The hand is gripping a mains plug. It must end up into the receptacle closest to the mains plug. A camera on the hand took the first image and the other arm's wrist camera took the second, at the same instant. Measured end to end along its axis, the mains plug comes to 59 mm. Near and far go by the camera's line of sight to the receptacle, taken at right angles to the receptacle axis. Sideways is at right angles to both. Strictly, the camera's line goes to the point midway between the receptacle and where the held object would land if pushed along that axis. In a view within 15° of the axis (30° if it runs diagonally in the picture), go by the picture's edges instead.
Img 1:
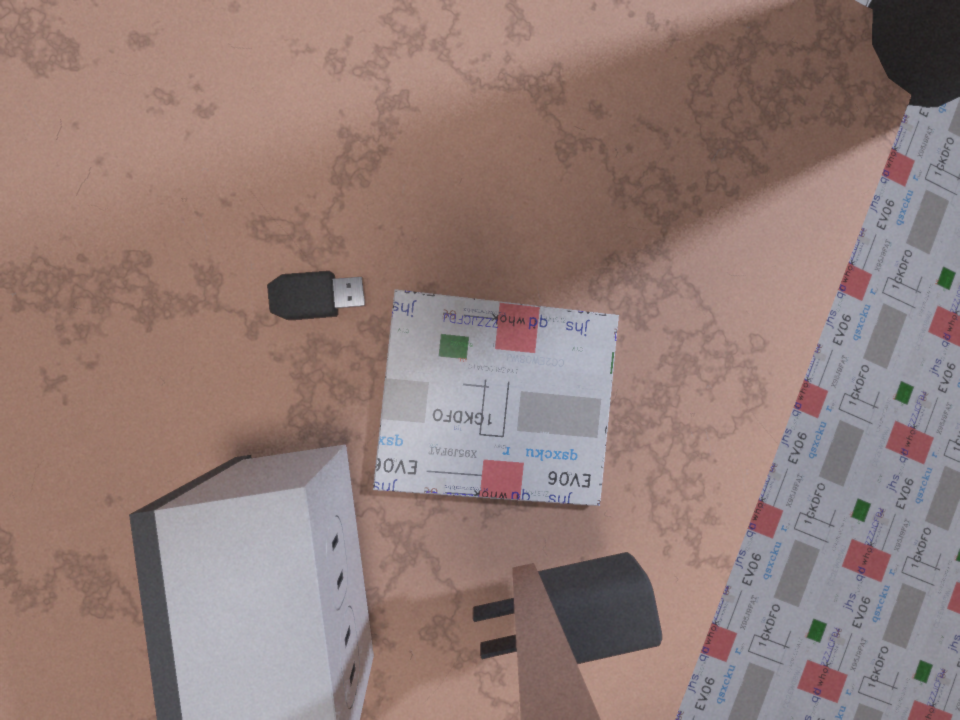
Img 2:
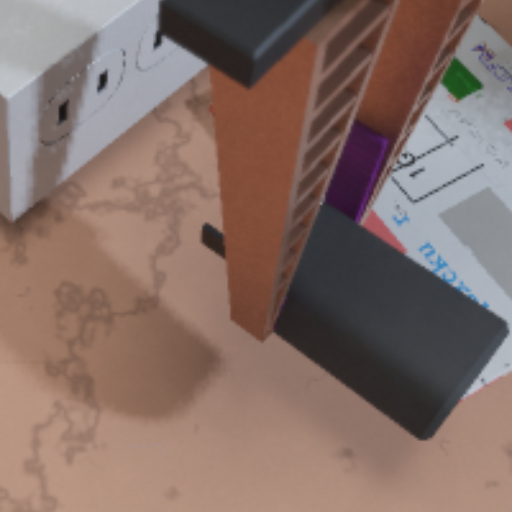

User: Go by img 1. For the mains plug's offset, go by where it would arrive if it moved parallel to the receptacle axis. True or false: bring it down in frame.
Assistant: False
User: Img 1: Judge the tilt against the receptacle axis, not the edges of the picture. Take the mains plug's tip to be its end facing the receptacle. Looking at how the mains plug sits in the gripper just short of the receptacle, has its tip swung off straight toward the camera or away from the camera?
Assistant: Its tip has swung 6° away from the camera.
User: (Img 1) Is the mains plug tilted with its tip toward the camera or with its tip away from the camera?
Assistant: It's tilted 6° with its tip away from the camera.
